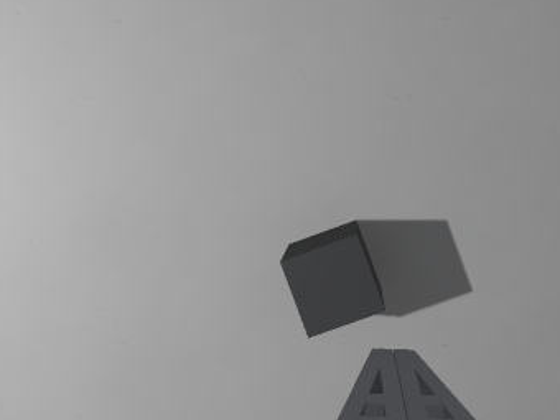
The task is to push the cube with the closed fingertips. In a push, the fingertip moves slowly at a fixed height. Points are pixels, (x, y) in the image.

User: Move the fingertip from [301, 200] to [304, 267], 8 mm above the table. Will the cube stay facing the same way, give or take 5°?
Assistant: No.
